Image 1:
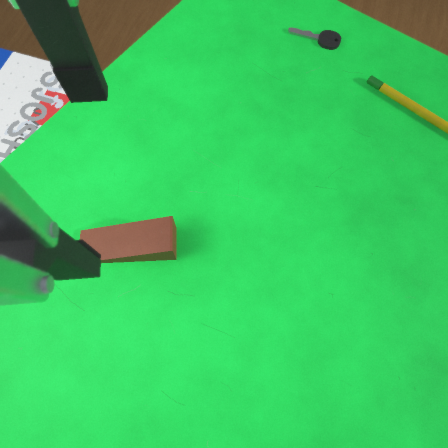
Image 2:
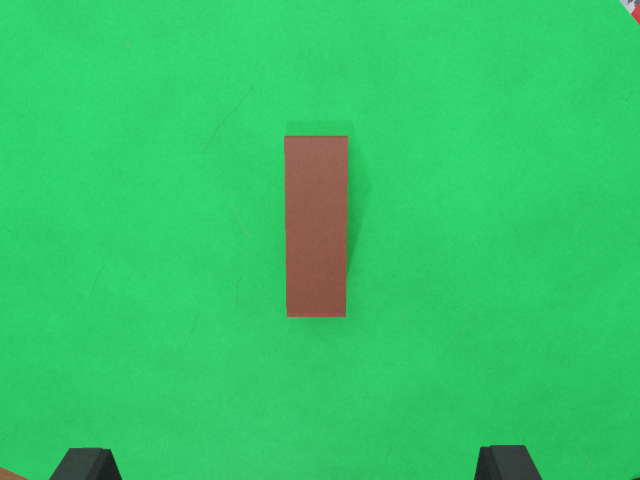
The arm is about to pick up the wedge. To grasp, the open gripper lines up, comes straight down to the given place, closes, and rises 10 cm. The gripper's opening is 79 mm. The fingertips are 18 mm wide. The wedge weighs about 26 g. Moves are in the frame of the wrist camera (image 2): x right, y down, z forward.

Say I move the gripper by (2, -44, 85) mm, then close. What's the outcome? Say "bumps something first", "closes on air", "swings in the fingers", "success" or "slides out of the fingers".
closes on air
